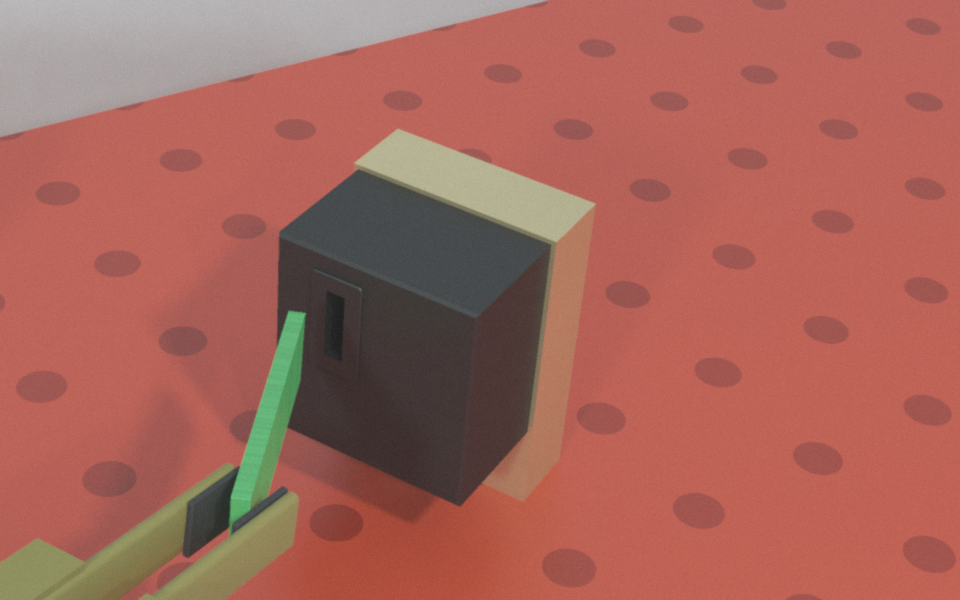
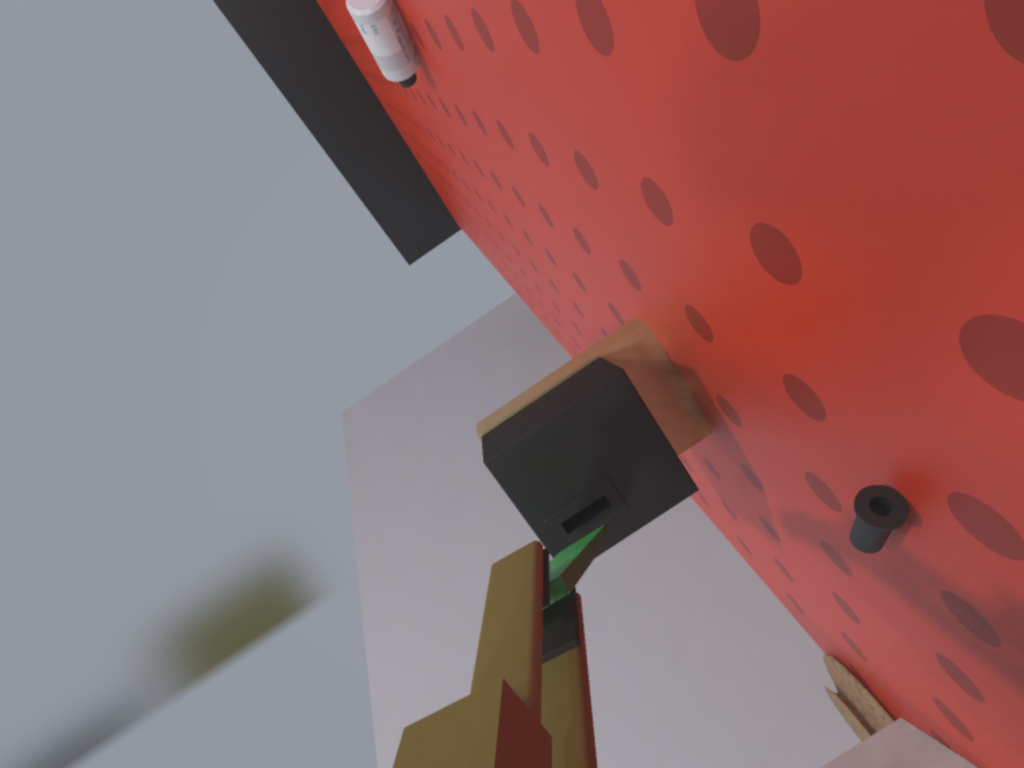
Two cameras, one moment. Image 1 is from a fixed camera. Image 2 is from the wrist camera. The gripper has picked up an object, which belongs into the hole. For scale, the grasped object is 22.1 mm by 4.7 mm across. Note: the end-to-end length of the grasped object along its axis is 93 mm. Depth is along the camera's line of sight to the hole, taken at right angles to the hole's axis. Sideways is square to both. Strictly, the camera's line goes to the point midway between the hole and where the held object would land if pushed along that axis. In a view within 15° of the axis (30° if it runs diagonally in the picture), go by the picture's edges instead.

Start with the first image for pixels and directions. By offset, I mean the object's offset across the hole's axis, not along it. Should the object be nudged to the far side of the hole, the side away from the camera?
Yes

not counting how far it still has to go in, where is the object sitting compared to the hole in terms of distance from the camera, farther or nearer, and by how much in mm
nearer, 4.4 mm

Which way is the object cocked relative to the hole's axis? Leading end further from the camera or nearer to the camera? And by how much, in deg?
Further, 22°

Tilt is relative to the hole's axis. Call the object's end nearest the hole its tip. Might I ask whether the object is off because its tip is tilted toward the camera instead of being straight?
No

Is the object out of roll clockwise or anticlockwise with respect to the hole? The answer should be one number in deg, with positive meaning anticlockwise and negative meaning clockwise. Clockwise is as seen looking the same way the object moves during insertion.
+1

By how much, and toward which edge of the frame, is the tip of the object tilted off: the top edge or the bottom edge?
16° toward the top edge

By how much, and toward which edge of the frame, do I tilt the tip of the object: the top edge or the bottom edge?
16° toward the bottom edge
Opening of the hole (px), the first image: (334,327)
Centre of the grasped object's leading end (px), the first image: (294,345)
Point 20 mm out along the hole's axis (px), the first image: (295,361)
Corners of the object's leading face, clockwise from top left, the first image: (288,310), (305,312), (300,379), (284,377)
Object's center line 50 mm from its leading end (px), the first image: (266,440)
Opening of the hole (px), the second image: (586,514)
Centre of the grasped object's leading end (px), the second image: (585,543)
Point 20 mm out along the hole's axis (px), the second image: (596,534)
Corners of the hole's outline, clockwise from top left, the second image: (560,523), (604,494), (612,505), (567,534)
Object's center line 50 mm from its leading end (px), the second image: (561,569)
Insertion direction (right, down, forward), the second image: [-0.08, -0.20, 0.98]
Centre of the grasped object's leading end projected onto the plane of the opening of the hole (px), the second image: (576,522)
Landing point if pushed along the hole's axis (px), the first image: (333,311)
